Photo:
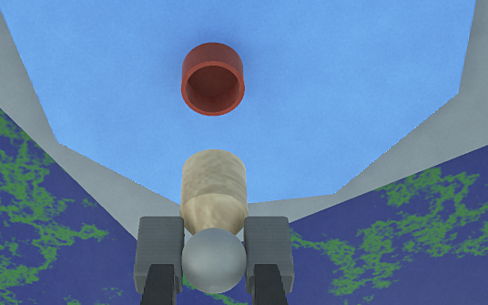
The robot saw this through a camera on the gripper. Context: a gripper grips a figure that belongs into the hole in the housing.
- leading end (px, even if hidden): [213, 171]
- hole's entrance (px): [212, 89]
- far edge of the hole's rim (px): [213, 112]
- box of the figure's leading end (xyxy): [184, 149, 243, 191]
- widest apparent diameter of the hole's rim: 54 px
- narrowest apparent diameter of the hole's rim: 46 px
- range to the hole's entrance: 17.4 cm
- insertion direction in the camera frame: [-0.01, -0.71, 0.71]
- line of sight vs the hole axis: 33°
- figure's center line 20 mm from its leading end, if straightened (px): [214, 228]
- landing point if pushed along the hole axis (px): [212, 89]

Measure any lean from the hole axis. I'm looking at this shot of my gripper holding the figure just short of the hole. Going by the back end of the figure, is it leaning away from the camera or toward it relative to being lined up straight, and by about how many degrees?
Away from the camera, 4°
